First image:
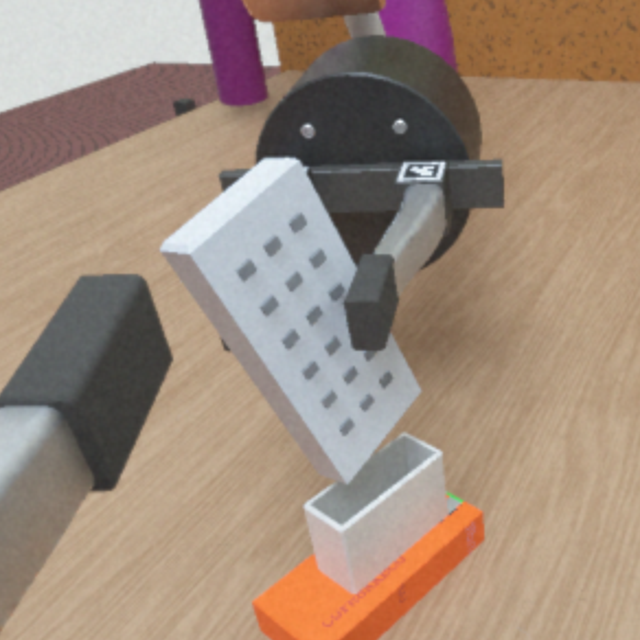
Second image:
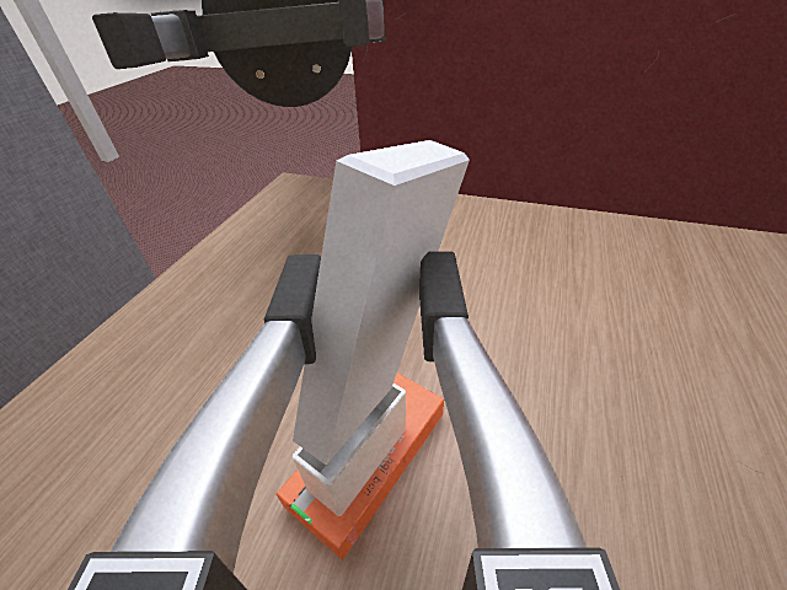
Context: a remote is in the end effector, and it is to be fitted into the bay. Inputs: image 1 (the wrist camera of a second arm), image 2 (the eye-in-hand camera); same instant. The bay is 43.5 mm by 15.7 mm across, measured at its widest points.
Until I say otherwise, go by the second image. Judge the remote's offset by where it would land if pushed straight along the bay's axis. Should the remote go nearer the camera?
No
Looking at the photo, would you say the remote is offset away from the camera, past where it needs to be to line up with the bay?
No
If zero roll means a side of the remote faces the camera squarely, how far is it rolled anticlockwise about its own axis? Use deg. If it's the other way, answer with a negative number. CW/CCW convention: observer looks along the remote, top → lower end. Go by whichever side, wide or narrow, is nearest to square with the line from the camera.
-24
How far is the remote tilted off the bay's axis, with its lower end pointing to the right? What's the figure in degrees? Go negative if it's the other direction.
-17
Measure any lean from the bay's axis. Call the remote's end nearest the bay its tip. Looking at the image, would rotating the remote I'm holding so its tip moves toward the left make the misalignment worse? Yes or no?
Yes
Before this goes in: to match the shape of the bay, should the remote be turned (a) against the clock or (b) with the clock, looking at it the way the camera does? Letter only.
b
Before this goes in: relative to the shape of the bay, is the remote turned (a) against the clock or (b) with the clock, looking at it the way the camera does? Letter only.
a
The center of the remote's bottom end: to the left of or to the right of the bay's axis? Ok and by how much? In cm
0.16 cm left
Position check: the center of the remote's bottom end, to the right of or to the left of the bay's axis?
Left
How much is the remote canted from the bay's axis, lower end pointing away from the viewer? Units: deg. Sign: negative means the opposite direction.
-4
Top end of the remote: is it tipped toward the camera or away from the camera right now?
away
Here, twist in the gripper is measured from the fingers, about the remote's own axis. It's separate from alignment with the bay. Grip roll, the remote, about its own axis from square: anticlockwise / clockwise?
Clockwise
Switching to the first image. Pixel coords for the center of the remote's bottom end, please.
(373, 434)
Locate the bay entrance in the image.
(375, 477)
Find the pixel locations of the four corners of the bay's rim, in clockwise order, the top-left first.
(308, 504), (404, 435), (436, 452), (341, 526)
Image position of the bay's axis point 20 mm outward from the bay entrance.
(367, 429)
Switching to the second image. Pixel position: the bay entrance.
(352, 421)
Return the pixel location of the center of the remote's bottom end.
(346, 414)
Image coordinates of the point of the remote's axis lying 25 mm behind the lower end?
(359, 363)
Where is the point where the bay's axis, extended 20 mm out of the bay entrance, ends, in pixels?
(346, 391)
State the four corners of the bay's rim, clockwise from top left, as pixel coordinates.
(371, 373), (401, 391), (329, 480), (297, 455)
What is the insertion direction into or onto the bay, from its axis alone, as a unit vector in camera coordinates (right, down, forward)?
[0.03, 0.74, 0.67]
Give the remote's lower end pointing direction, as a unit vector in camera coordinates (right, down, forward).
[-0.23, 0.81, 0.54]
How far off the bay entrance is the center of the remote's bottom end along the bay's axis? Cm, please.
1.39 cm
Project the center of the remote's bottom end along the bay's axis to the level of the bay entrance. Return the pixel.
(350, 434)
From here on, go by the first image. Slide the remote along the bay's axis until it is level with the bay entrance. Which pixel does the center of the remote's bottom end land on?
(378, 466)
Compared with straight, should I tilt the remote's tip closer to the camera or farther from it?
Closer to the camera.
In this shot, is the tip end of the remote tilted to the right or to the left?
It's tilted to the right.
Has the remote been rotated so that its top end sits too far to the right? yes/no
no
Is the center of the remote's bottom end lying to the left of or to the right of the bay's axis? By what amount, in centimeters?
0.17 cm right
